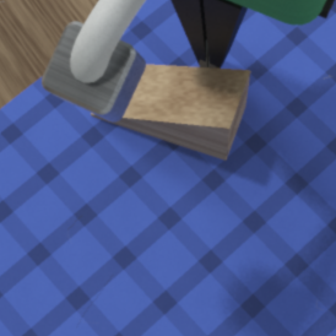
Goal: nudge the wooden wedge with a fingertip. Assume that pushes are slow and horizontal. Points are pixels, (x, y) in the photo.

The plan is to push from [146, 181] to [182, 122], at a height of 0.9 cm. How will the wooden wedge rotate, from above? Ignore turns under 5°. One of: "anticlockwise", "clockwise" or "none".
none
